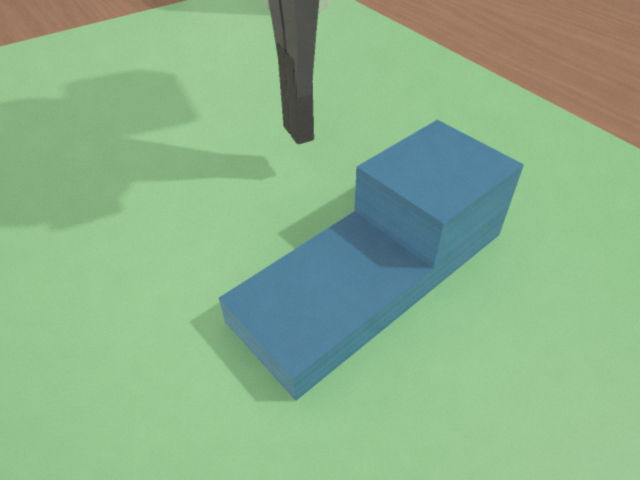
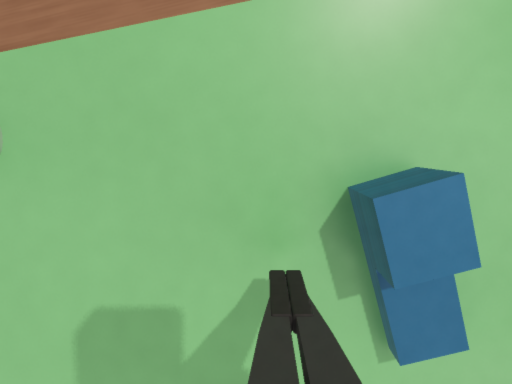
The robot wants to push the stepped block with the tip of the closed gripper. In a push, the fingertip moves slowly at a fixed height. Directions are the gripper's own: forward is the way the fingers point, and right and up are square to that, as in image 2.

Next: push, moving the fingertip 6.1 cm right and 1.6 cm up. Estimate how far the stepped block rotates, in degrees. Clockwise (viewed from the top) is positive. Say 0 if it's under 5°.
18

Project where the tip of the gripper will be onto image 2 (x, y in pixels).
[404, 248]
